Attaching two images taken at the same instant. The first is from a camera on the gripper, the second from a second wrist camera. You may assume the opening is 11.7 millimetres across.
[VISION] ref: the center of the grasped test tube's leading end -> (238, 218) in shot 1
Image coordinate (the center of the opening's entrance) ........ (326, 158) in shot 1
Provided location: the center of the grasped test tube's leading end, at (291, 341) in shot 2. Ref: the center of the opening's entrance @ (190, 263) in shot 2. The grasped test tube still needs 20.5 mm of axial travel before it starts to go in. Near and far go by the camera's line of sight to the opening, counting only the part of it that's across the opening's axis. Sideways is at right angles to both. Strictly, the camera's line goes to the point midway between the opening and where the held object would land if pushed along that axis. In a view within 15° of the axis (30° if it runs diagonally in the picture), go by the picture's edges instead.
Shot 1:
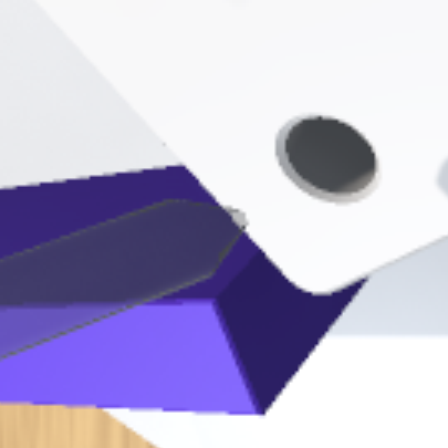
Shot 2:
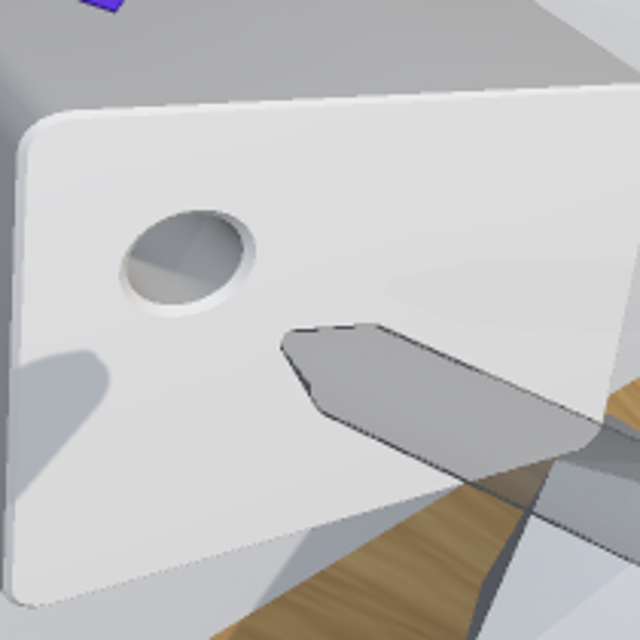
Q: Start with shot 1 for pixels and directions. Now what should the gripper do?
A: Tilt the grasped test tube's rear end 15.9° down in the image and 3.2° closer to the camera, pivoting on its leading end. Shift the grasped test tube 2.1 mm down in the image and 0.7 mm closer to the camera. Then guide it straight in.
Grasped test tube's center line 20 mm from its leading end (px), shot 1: (120, 263)
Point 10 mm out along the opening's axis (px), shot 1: (293, 191)
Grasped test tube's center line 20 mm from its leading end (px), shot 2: (432, 406)
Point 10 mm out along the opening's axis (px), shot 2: (227, 305)
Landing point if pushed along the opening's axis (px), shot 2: (210, 253)
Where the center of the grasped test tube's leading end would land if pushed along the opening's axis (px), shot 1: (310, 150)
